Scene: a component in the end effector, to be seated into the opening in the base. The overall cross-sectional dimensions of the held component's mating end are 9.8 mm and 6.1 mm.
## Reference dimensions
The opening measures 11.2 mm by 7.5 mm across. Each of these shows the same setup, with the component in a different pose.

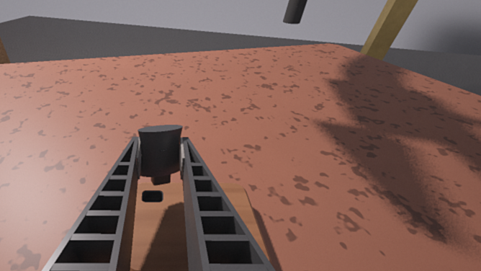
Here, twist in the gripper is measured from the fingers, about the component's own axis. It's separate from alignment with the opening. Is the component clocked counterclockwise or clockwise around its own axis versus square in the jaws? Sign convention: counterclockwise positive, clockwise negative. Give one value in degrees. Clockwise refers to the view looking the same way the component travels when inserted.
+18

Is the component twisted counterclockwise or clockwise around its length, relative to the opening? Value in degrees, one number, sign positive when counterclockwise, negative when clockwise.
+18

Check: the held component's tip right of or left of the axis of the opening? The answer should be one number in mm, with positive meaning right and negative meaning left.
+4.6
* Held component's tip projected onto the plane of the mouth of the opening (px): [160, 195]
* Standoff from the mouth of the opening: 11.8 mm

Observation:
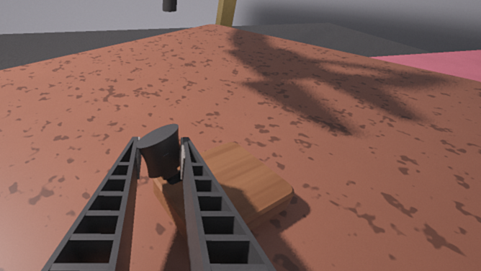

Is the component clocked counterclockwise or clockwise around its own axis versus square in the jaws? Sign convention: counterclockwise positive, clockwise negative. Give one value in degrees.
+28

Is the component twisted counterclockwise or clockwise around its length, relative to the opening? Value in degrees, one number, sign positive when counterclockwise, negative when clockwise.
-2

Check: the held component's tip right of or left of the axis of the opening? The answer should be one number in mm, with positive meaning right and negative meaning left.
-3.9
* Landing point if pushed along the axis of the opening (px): [168, 178]
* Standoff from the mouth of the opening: 4.0 mm

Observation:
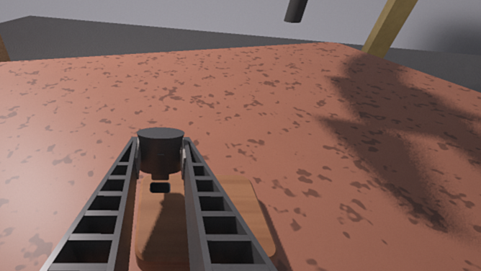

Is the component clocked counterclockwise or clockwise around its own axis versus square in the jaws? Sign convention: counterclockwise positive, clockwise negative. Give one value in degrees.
0

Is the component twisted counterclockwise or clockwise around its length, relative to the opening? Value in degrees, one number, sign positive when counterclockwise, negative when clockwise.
0

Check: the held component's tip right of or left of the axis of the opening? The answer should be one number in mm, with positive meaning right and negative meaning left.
0.0
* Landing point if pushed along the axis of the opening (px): [160, 187]
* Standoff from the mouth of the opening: 9.0 mm

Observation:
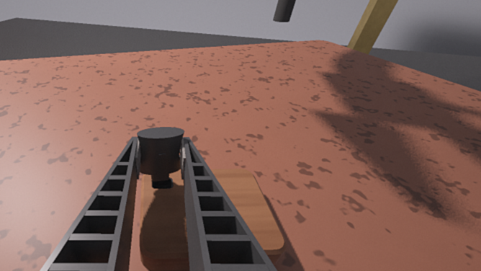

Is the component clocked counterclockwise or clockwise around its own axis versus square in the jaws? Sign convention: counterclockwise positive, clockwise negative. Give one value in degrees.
+8

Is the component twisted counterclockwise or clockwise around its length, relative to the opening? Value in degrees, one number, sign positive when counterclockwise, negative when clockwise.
+6

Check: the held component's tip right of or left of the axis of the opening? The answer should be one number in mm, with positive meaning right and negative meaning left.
-1.4
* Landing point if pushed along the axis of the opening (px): [159, 181]
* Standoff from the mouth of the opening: 4.0 mm

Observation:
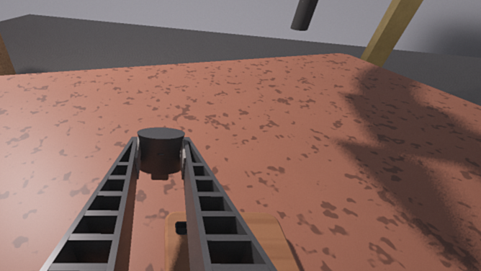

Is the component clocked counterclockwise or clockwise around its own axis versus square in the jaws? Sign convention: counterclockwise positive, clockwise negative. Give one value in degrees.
0

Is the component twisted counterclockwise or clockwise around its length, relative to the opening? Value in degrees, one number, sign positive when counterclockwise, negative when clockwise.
0

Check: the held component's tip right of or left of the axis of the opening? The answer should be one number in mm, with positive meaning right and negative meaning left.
-16.7
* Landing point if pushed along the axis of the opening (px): [159, 202]
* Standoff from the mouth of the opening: 23.1 mm

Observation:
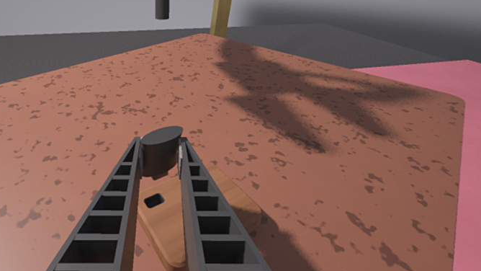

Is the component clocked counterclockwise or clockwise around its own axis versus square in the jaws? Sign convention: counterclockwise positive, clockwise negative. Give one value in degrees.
+31

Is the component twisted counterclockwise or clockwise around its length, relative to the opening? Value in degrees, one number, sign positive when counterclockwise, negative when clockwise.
+2

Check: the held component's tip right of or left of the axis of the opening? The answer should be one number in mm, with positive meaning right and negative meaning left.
+2.6
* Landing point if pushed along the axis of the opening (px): [158, 199]
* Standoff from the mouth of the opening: 22.8 mm
